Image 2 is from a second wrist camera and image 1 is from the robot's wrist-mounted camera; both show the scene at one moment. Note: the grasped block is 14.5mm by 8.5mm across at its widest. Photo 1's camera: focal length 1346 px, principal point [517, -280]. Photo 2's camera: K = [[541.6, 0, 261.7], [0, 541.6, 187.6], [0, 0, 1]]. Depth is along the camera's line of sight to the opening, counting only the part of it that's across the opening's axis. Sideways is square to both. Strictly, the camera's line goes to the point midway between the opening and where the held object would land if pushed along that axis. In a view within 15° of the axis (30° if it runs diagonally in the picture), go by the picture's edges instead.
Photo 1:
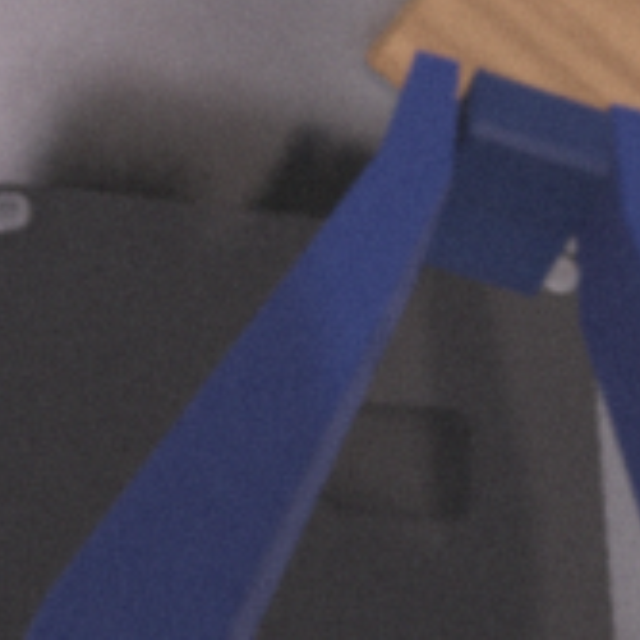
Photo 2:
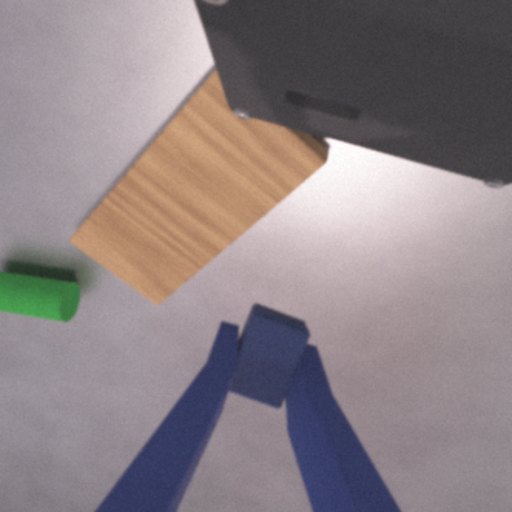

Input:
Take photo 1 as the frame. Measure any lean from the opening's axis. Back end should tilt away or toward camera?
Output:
toward

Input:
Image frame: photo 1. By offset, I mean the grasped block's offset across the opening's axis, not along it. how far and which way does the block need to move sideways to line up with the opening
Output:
4.4 mm right

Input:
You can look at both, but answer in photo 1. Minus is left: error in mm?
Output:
-4.4 mm

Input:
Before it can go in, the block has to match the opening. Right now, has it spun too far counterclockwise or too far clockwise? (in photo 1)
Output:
clockwise
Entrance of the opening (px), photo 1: [400, 455]
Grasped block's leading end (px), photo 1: [469, 247]
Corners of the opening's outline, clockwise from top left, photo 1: [329, 394], [473, 407], [474, 519], [320, 507]
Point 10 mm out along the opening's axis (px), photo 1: [418, 423]
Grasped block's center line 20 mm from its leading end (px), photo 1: [543, 119]
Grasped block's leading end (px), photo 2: [282, 316]
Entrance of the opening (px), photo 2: [321, 108]
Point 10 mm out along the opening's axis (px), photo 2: [310, 145]
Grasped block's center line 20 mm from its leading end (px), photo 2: [251, 391]
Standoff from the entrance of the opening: 52.2 mm
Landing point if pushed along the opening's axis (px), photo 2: [338, 113]
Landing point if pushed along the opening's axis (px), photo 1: [364, 448]

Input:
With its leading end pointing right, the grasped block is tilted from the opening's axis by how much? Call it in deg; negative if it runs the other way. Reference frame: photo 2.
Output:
6

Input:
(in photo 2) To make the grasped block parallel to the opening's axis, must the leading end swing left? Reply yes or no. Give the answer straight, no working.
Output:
Yes
